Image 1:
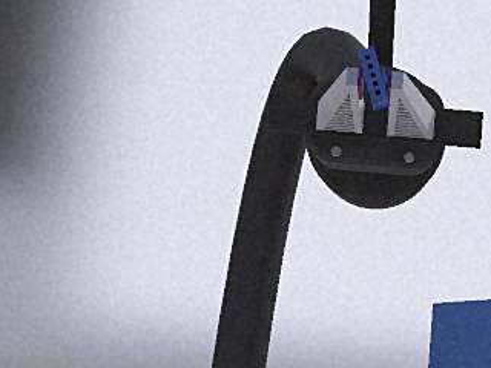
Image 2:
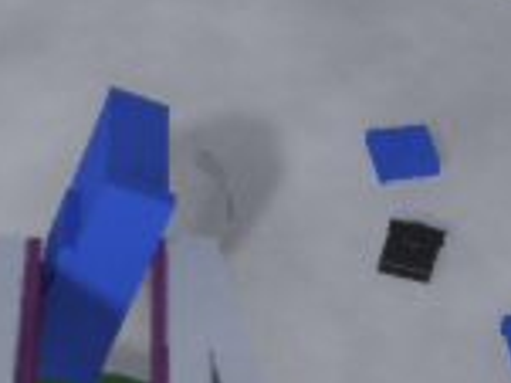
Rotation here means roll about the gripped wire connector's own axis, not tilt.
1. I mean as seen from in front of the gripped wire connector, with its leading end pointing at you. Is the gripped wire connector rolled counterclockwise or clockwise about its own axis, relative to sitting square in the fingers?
Counterclockwise

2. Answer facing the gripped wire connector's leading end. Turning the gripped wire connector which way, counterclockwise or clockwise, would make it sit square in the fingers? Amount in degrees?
Clockwise, 21°

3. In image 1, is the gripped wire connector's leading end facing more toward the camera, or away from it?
Toward
